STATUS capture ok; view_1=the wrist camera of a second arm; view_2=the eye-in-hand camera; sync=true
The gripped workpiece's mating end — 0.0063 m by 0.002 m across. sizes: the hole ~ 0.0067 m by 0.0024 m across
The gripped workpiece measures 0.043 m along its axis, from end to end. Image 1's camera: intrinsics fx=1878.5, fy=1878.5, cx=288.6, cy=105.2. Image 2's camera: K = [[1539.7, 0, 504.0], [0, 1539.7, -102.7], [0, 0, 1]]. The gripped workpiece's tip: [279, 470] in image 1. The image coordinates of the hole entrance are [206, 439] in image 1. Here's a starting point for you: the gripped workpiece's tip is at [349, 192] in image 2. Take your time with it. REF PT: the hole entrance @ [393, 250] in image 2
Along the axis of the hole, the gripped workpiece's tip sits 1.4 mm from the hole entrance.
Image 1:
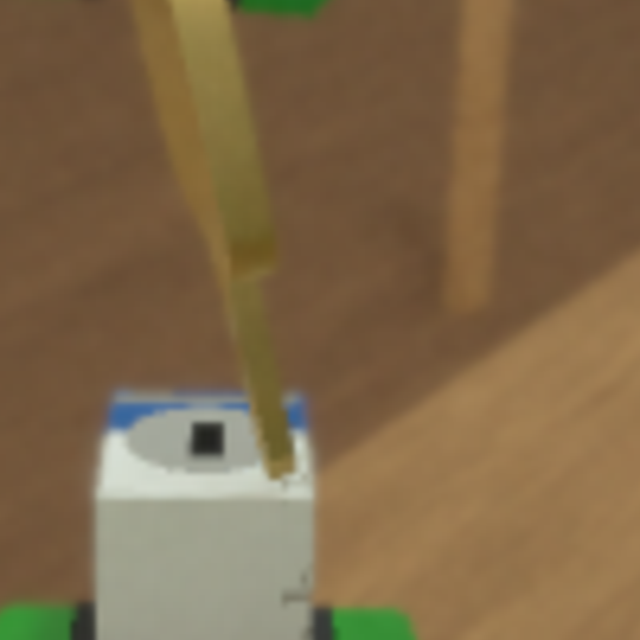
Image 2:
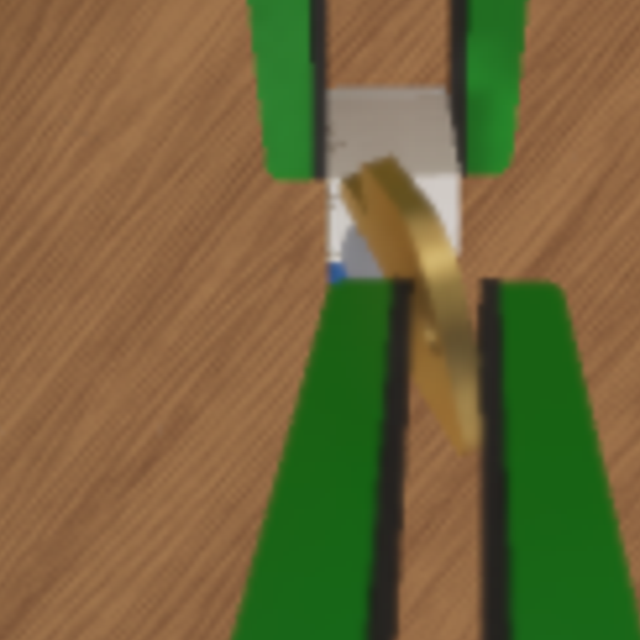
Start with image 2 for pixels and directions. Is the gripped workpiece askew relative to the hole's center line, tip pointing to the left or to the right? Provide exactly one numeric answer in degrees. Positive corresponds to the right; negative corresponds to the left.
-13
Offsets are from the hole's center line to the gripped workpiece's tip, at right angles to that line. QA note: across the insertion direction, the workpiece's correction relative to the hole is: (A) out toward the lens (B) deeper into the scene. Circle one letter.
B
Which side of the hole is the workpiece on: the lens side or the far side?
the lens side
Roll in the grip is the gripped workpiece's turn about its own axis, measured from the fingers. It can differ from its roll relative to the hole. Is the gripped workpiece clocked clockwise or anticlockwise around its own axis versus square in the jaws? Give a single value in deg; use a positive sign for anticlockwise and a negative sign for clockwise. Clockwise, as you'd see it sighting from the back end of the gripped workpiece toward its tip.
14
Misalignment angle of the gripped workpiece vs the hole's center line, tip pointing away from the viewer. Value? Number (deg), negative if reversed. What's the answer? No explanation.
11
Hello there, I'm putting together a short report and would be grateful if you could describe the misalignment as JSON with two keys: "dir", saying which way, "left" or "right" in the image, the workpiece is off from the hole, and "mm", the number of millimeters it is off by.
{"dir": "left", "mm": 5}
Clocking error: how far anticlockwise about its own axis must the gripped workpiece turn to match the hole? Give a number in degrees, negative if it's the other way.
-11
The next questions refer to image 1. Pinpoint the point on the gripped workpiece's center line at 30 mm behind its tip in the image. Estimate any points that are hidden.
[191, 80]
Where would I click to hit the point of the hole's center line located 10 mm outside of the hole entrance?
[209, 310]
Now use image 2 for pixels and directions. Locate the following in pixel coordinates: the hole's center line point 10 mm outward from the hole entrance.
[396, 300]
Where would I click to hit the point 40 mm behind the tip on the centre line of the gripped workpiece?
[450, 337]
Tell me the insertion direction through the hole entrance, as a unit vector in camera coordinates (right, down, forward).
[-0.10, -0.34, 0.94]
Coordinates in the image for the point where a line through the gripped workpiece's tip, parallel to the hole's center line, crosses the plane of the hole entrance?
[349, 186]
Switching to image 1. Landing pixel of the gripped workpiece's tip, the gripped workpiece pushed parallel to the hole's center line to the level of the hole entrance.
[279, 489]
